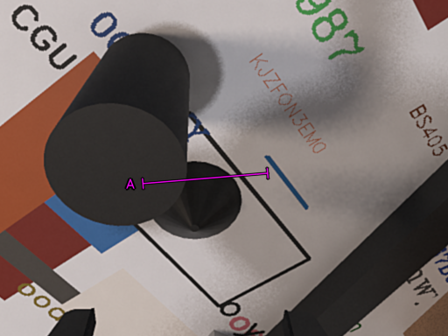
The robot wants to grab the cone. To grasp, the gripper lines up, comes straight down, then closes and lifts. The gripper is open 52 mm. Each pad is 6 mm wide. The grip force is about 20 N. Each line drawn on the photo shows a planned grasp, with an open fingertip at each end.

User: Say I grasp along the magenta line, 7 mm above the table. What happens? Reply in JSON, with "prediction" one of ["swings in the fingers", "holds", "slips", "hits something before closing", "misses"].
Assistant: {"prediction": "misses"}
